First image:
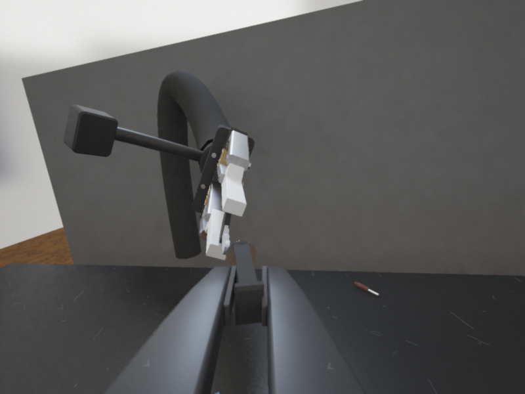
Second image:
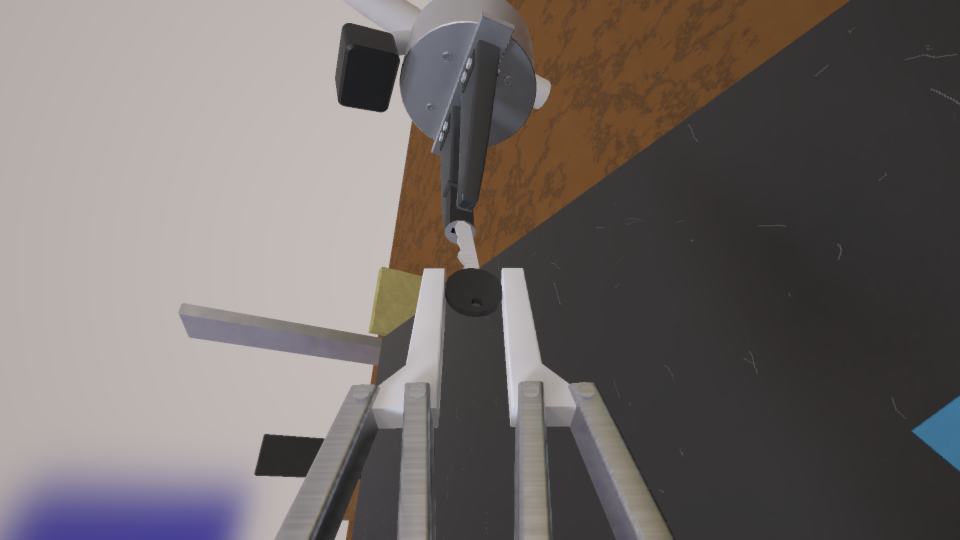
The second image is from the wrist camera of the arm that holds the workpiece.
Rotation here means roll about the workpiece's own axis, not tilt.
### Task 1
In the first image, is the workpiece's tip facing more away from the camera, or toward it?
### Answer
Toward

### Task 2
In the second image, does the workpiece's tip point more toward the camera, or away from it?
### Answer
Away
